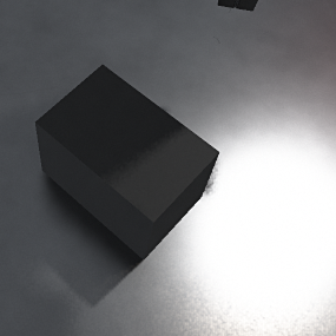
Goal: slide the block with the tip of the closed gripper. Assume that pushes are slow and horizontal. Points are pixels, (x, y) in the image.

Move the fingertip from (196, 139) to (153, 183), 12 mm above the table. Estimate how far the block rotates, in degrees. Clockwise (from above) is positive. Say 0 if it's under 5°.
18
